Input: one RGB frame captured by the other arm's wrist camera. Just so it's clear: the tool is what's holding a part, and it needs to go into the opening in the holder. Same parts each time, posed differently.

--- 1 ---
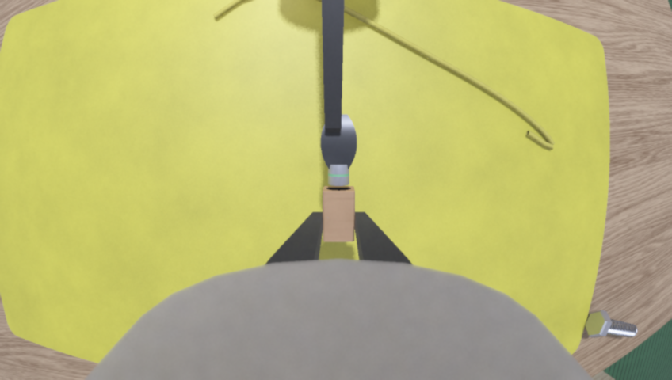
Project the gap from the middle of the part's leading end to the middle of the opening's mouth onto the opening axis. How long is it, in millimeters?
1.9 mm

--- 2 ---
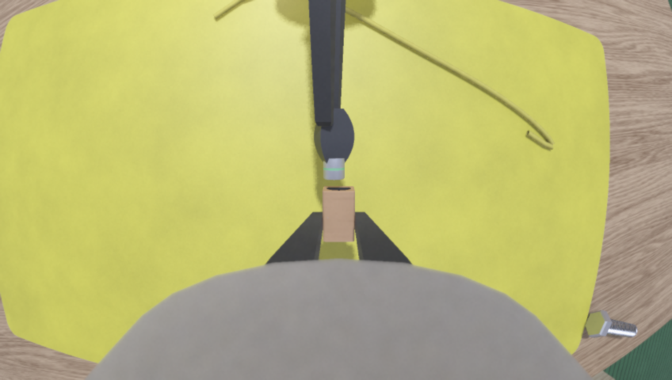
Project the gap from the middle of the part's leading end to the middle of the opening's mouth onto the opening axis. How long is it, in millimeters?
4.8 mm

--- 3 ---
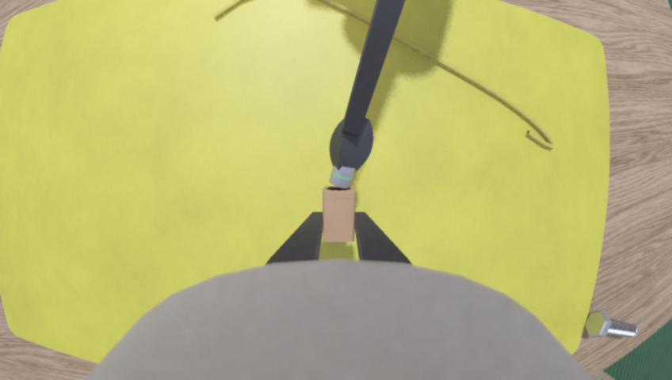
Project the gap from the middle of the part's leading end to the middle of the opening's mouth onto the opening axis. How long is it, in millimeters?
2.5 mm
